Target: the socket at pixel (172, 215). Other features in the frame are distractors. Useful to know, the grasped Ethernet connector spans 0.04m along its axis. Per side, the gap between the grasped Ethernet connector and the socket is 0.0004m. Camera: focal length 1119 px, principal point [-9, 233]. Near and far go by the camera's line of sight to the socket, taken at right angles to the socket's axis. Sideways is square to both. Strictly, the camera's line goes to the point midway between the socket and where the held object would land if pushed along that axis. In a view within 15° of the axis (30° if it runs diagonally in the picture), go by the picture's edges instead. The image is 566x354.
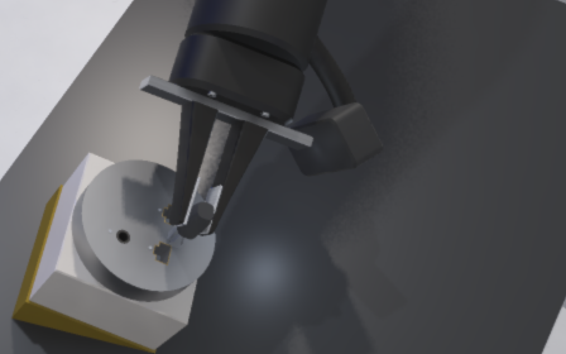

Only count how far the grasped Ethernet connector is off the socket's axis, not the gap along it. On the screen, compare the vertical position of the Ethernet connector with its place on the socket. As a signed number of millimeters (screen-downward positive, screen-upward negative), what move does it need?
-11.5 mm
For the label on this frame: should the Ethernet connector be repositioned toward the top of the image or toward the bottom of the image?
Top
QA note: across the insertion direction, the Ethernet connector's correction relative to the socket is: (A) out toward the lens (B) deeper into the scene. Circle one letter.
B
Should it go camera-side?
No.
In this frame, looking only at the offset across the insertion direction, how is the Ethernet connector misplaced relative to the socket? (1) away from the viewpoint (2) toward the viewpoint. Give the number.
2
